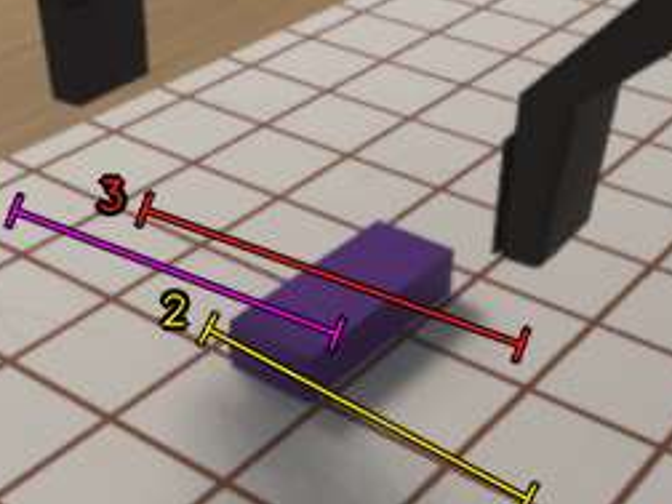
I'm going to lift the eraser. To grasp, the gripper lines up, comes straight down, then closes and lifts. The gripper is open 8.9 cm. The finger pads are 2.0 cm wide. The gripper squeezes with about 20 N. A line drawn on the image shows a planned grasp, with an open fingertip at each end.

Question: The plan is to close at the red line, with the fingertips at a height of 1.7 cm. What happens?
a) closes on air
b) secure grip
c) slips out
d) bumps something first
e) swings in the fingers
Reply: a
